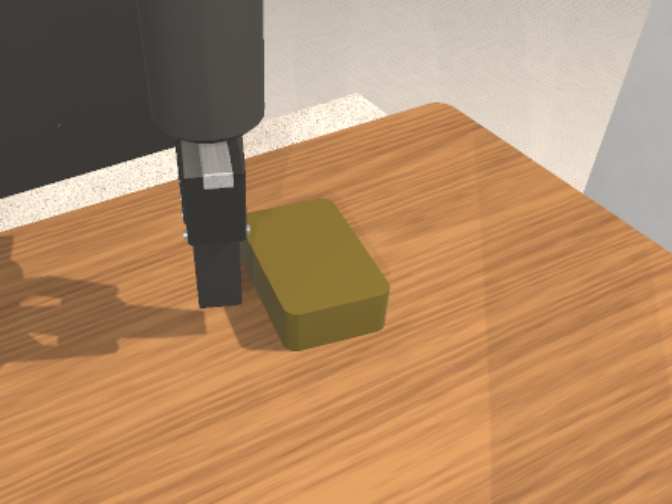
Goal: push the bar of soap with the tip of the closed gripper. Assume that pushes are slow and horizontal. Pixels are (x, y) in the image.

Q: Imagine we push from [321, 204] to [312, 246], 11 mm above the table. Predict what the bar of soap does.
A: It slides along with almost no turn.
